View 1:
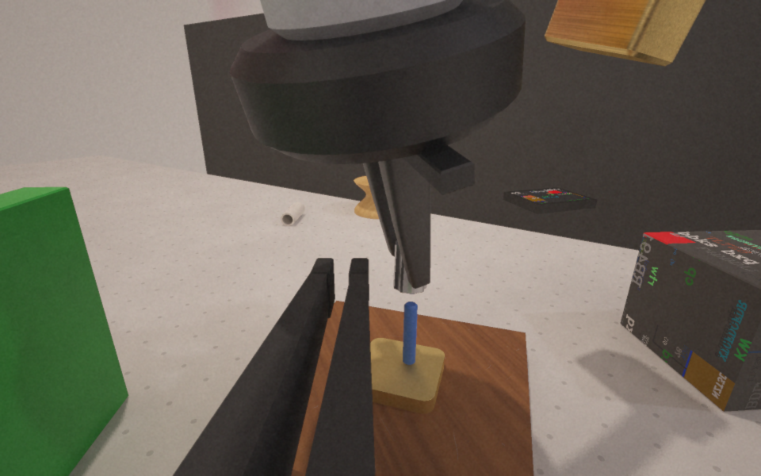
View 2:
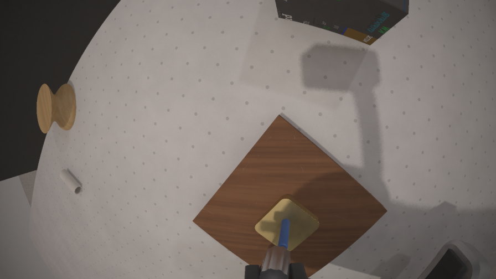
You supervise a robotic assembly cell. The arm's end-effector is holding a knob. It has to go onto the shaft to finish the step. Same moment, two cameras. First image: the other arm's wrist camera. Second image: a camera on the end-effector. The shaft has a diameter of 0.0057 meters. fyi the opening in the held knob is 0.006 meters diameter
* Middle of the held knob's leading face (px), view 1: [409, 286]
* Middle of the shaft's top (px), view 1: [410, 303]
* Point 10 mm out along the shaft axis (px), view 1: [411, 282]
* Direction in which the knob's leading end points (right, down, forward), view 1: [-0.04, 0.95, 0.32]
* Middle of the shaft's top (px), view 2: [282, 247]
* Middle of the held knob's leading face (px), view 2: [277, 255]
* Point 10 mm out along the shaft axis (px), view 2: [281, 259]
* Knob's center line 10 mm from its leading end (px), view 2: [275, 267]
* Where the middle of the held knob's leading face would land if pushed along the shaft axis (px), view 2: [279, 247]
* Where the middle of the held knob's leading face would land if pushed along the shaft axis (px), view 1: [408, 301]

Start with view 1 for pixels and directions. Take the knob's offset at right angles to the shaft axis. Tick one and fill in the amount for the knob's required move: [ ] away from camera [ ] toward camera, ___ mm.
Toward camera, 1.8 mm

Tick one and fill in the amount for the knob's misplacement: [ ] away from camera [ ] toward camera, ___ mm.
Away from camera, 1.8 mm

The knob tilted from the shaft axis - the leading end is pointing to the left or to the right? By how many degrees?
Left, 2°

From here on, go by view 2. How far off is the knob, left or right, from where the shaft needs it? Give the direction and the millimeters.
2.0 mm left

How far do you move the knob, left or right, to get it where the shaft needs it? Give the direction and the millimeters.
2.0 mm right

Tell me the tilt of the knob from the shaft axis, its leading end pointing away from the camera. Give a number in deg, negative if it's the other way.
+3
